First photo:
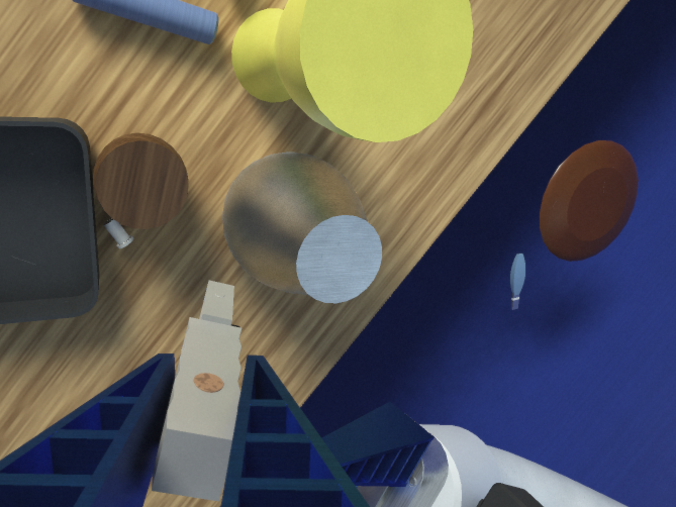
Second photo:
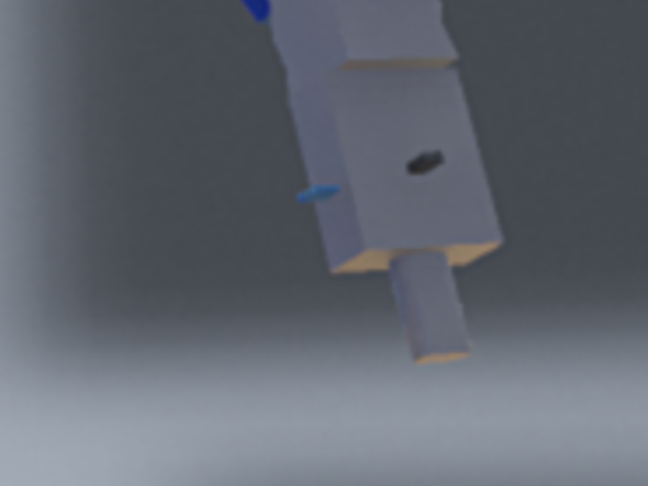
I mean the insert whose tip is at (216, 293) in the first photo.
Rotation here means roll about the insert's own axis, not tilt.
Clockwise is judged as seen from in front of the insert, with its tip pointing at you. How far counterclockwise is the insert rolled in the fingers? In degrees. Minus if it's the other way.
14

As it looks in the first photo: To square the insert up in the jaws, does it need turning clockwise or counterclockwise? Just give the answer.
Counterclockwise
